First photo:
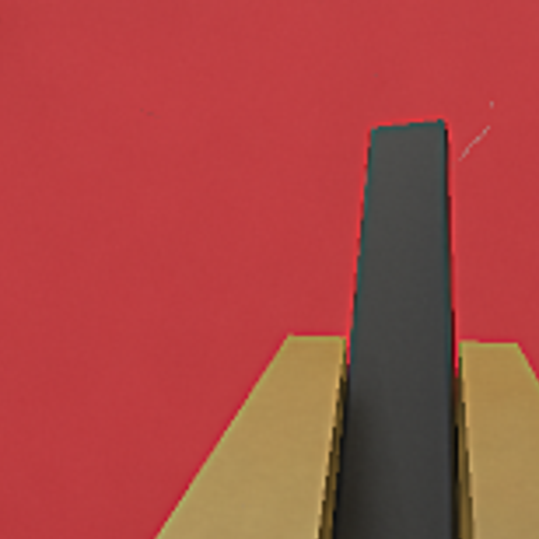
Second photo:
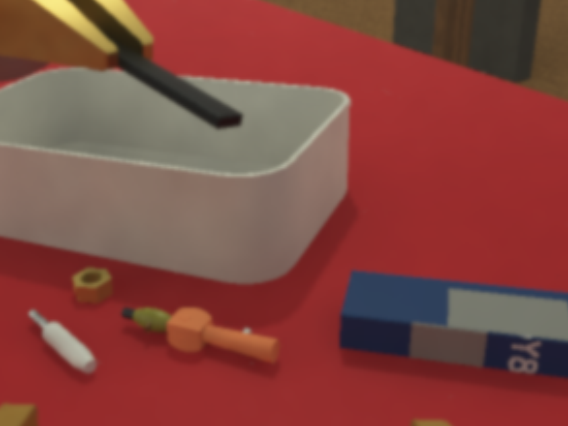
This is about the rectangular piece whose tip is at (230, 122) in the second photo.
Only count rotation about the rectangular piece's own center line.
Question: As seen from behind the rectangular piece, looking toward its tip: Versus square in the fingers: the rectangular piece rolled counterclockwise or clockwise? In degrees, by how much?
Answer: 9.5 degrees counterclockwise
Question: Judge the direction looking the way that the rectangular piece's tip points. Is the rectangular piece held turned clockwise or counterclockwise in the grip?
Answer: Counterclockwise
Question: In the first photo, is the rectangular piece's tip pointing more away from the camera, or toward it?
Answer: Away
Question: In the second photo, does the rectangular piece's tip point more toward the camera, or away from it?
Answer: Toward
